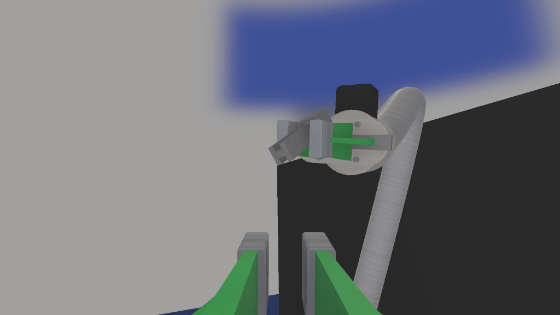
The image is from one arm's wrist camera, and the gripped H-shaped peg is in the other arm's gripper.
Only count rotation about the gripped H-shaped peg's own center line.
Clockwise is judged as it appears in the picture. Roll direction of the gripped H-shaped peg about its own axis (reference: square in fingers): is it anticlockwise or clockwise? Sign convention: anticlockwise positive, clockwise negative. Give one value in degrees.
22
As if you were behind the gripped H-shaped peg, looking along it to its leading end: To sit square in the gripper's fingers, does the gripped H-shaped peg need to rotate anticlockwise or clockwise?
anticlockwise
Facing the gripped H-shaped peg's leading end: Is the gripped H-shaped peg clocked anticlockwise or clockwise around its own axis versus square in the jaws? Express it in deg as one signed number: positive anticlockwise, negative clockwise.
22
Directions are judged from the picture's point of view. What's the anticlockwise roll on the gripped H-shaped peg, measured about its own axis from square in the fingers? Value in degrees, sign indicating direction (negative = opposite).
22
